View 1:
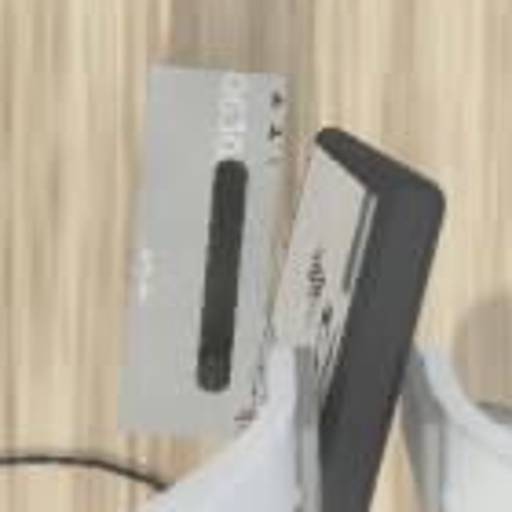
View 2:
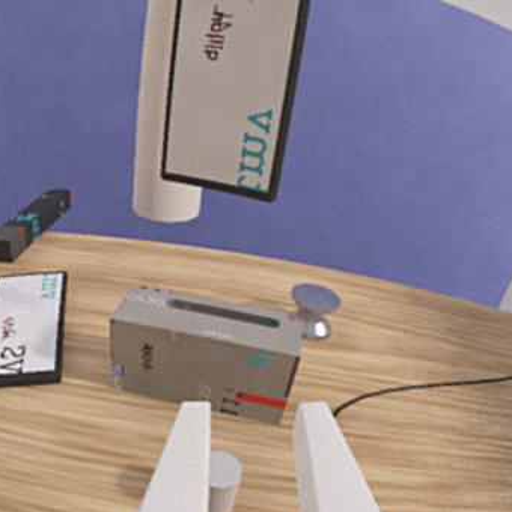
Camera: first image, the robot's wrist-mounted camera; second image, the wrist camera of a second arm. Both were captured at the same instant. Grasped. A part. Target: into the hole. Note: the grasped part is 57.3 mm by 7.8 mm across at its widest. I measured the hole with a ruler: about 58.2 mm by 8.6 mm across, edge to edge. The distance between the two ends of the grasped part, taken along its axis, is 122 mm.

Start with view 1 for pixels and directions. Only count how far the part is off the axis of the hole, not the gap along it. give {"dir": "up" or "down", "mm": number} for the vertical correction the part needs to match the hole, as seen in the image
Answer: {"dir": "down", "mm": 11.2}
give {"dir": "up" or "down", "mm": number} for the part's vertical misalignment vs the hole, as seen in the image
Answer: {"dir": "up", "mm": 11.2}
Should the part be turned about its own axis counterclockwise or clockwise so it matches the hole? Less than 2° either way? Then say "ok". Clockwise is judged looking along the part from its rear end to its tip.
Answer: counterclockwise
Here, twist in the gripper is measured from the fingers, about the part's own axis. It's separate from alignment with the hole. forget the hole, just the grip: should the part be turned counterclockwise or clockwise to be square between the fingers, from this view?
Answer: counterclockwise
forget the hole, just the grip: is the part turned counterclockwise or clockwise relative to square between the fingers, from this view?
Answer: clockwise
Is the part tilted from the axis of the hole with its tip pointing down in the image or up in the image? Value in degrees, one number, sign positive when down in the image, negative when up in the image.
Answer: -1
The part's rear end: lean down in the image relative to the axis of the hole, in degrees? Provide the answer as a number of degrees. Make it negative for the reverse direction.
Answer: 1
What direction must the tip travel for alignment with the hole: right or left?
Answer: left
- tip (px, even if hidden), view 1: x=301, y=263
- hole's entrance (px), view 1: x=222, y=276
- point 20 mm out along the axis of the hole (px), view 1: x=220, y=289
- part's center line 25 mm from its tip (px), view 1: x=309, y=282
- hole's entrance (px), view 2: x=222, y=312
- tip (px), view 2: x=216, y=189
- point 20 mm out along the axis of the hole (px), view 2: x=227, y=277
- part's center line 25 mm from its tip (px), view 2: x=222, y=138
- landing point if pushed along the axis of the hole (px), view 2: x=204, y=292
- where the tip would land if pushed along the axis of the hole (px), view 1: x=291, y=230
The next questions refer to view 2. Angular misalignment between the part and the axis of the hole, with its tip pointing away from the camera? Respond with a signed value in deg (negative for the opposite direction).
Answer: -1
